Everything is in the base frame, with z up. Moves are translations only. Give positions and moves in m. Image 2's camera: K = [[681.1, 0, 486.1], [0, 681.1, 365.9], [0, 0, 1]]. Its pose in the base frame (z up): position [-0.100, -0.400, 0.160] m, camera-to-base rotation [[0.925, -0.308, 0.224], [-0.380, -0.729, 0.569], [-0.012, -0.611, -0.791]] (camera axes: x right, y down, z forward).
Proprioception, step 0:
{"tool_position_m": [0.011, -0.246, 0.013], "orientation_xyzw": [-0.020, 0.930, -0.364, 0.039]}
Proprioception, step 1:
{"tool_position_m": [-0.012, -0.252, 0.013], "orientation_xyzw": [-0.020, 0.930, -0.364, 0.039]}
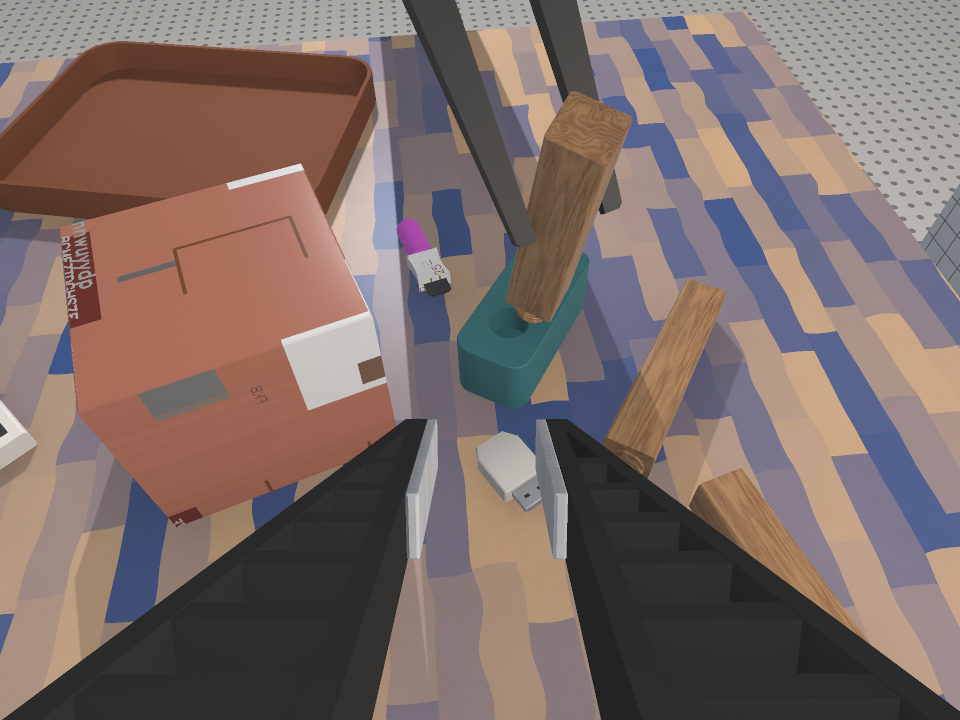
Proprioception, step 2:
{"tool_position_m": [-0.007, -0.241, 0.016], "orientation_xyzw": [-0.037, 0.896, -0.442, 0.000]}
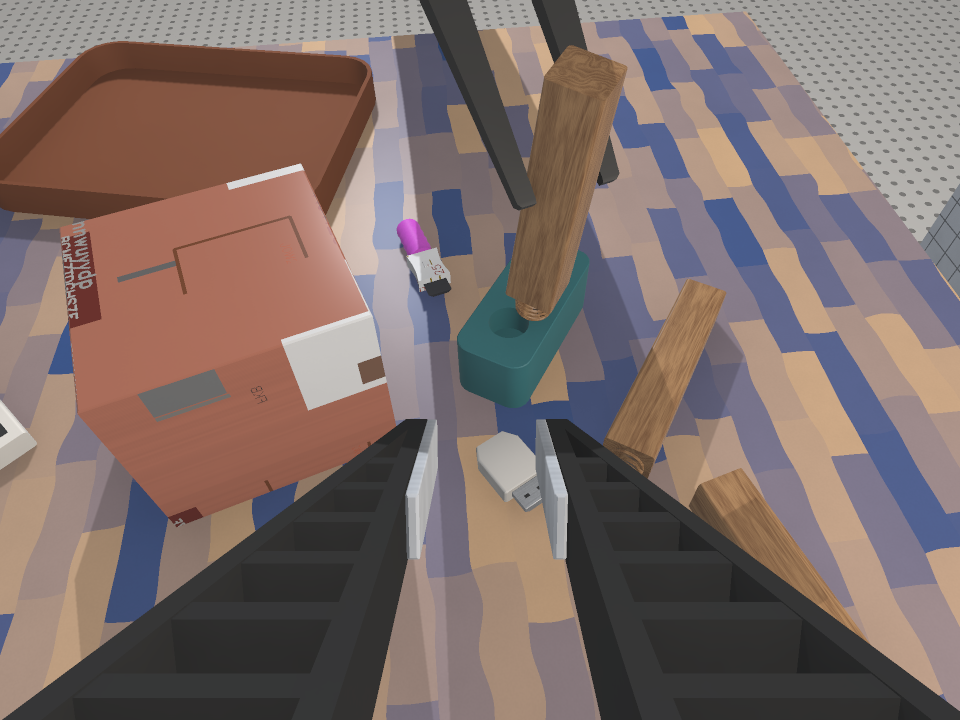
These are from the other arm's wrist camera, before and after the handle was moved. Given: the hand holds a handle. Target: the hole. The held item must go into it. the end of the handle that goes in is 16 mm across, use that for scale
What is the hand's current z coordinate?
0.016 m

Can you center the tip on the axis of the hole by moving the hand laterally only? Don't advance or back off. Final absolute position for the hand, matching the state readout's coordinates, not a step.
[-0.019, -0.242, 0.016]

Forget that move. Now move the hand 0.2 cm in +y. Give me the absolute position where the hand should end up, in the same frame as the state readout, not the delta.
[-0.007, -0.239, 0.016]
